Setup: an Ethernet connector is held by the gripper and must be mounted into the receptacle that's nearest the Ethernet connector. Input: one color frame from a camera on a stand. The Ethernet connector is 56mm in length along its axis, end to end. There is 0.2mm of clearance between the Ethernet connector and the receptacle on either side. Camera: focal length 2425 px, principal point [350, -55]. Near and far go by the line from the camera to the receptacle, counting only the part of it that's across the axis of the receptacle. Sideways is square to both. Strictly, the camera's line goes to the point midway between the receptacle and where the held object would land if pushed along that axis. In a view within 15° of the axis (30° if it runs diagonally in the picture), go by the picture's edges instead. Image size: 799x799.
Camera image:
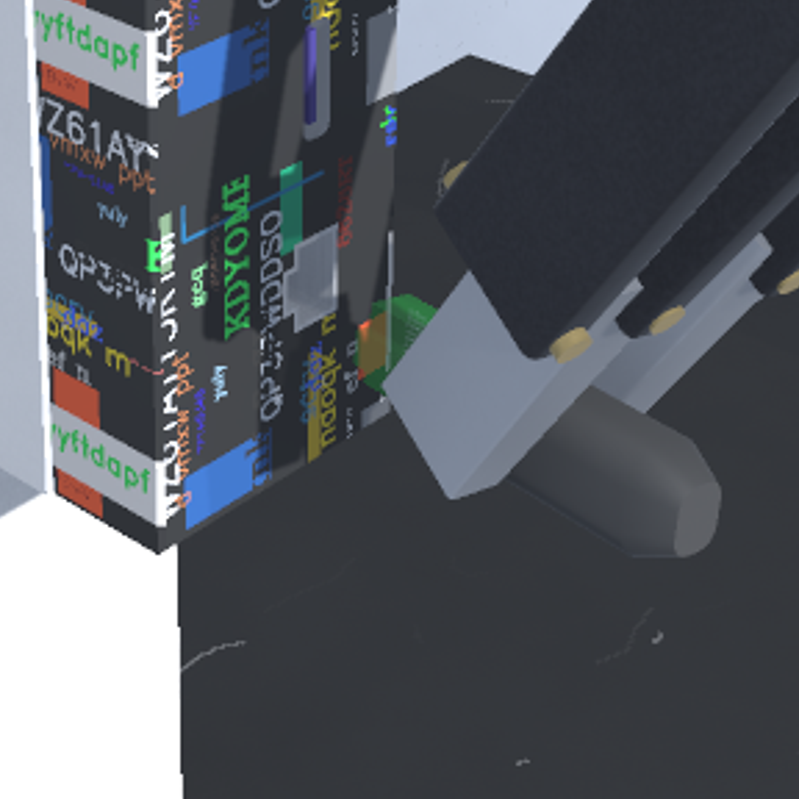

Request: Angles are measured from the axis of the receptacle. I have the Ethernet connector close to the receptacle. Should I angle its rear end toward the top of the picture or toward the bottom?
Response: Top
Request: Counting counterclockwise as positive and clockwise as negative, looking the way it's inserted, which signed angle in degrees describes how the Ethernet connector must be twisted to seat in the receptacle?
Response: 8°
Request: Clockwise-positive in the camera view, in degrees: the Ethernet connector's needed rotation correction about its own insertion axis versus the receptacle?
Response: -8°
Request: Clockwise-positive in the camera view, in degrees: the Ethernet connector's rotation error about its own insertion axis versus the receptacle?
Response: 8°
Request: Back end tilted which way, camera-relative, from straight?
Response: Toward the camera.
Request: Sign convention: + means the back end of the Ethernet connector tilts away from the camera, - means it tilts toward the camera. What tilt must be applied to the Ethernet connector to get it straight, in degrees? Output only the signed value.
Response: +7
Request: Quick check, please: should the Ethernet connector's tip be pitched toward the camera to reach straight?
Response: Yes
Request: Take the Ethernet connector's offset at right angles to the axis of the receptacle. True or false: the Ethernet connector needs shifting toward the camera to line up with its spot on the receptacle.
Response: True
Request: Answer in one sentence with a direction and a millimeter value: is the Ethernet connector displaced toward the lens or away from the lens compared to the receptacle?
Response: It is displaced 2.5 mm away from the lens.
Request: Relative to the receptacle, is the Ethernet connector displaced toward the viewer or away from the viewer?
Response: Away from the viewer
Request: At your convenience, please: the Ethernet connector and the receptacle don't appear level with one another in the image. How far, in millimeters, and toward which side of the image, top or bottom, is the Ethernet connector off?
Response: Toward the bottom, 3.2 mm
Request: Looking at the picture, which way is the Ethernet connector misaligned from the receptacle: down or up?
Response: Down
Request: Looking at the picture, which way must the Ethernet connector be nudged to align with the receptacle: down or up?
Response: Up
